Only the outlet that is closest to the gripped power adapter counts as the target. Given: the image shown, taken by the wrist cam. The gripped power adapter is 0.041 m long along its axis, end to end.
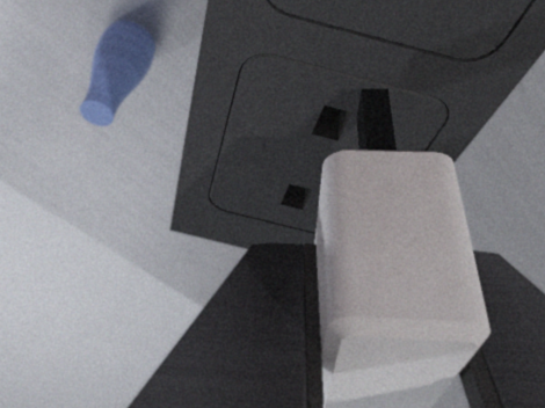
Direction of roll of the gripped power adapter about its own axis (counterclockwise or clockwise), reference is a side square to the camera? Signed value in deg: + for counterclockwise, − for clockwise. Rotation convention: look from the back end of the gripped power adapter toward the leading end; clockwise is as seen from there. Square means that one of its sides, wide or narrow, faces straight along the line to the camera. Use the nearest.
-10
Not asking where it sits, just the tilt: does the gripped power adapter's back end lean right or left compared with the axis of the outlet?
Right
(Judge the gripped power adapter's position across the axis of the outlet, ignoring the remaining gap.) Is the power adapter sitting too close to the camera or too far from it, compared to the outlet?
Too close
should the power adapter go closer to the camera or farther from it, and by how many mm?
farther from the camera, 7.2 mm
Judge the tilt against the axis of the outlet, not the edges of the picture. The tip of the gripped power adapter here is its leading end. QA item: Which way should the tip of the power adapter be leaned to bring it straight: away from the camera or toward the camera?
The tip should be leaned 2° away from the camera.
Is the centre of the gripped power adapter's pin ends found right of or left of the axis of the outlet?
Right
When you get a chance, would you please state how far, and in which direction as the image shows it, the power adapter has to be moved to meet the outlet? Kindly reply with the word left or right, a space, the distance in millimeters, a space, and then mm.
left 8.8 mm
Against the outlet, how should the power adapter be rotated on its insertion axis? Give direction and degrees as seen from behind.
Clockwise 14°
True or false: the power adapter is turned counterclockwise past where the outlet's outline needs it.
True
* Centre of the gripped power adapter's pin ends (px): [362, 149]
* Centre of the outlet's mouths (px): [312, 163]
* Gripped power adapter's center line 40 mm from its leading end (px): [382, 383]
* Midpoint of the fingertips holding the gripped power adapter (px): [370, 255]
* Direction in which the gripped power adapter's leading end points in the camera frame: [0.08, -0.79, 0.61]
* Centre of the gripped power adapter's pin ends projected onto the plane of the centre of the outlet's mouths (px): [362, 138]
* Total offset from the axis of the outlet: 11.4 mm
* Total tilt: 5 degrees
